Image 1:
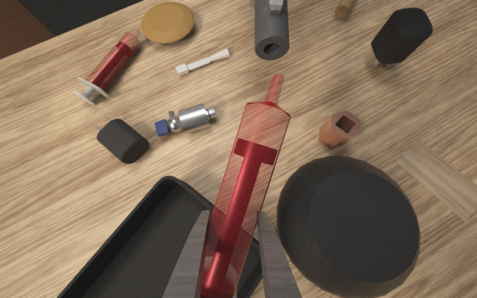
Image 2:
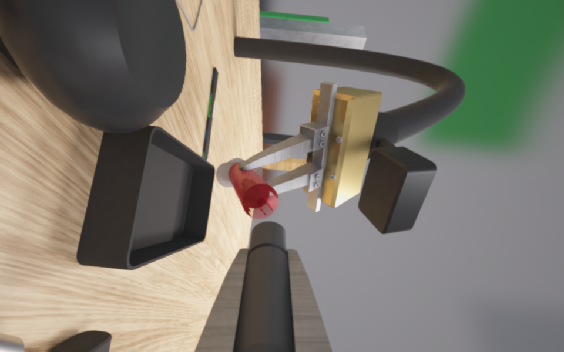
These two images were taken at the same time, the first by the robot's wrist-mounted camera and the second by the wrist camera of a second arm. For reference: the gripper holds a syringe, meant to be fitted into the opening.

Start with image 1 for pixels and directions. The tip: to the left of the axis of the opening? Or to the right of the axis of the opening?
Right

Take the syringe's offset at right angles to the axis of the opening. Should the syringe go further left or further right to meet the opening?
left

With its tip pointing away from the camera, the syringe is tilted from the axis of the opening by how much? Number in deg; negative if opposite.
-13

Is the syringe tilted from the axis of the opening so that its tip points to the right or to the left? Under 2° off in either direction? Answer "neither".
Right

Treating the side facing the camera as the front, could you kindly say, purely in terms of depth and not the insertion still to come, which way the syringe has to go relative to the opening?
Toward the front

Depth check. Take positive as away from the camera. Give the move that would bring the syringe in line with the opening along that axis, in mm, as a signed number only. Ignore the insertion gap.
-1.2

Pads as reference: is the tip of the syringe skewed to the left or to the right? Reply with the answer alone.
Right
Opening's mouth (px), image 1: [271, 49]
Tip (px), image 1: [279, 76]
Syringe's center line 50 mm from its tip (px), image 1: [240, 198]
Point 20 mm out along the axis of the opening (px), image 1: [272, 95]
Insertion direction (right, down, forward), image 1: [0.02, -0.97, 0.24]
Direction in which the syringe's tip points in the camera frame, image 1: [0.30, -0.95, -0.04]
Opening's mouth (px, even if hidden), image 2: [268, 234]
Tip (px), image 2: [267, 211]
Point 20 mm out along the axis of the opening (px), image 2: [269, 204]
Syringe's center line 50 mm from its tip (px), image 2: [248, 184]
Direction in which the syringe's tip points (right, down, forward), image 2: [0.30, 0.19, -0.93]
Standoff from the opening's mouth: 1.14 cm
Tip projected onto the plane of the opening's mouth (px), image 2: [267, 228]
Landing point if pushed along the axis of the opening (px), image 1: [278, 50]

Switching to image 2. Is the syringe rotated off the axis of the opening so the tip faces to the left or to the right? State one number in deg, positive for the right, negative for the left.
15

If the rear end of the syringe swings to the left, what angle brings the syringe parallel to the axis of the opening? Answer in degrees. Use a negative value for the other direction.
-15

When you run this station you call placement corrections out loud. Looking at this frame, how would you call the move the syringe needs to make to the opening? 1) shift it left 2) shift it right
2

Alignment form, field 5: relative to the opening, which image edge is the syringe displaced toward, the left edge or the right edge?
Left edge
